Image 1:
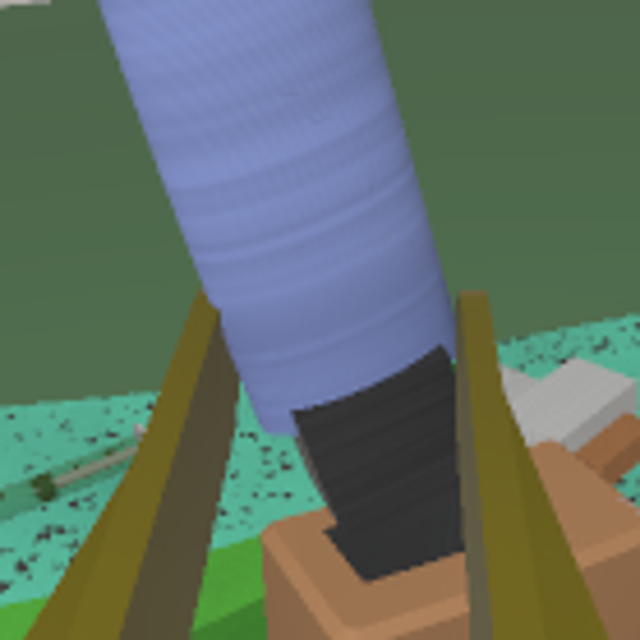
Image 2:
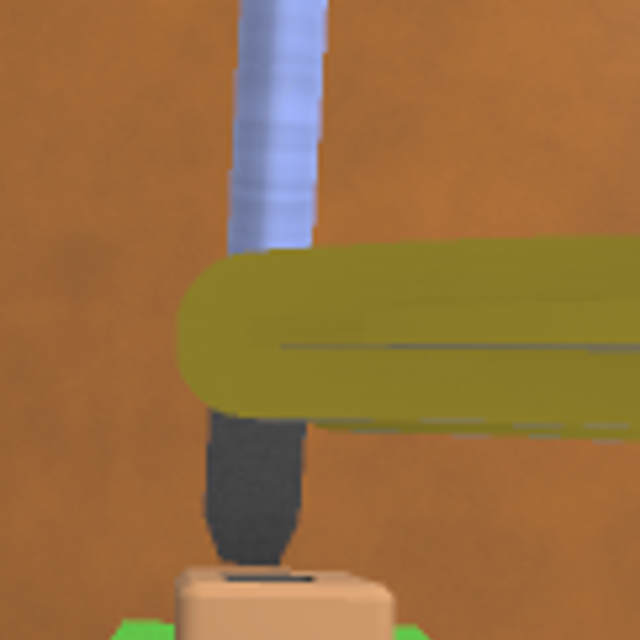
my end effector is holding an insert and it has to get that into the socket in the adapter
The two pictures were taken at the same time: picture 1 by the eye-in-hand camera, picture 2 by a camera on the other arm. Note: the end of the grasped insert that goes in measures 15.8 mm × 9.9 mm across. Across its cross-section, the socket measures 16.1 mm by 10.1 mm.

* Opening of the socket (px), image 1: (411, 535)
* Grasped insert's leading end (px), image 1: (405, 505)
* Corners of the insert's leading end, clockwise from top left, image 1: (353, 507), (434, 469), (458, 502), (374, 542)
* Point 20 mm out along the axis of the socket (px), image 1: (414, 379)
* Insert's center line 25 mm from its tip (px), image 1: (344, 330)
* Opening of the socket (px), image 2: (267, 577)
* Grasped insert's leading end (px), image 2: (251, 551)
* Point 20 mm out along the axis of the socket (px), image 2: (270, 396)
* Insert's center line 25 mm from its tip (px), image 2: (265, 326)
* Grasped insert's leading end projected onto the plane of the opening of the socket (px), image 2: (250, 577)
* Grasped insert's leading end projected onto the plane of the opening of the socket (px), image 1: (404, 525)
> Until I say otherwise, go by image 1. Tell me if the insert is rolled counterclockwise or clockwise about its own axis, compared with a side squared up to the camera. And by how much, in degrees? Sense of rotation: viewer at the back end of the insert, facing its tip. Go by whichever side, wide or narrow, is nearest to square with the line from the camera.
Counterclockwise, 10°
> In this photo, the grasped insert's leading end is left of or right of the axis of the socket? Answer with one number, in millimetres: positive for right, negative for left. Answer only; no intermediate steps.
-1
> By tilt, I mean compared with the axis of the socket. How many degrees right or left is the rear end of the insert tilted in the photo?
14° left.
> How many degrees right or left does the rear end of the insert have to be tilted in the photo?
14° right.
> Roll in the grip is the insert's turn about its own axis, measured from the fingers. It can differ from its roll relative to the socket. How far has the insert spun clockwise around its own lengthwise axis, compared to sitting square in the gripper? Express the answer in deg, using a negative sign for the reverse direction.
-24
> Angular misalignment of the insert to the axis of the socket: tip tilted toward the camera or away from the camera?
Away
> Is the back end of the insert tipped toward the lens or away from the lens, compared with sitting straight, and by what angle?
Toward the lens, 10°
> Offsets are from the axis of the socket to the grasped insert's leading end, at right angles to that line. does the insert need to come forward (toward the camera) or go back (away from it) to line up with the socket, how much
forward, 2 mm
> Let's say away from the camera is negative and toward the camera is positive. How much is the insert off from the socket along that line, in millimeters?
-2 mm
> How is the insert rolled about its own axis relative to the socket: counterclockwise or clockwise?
Clockwise
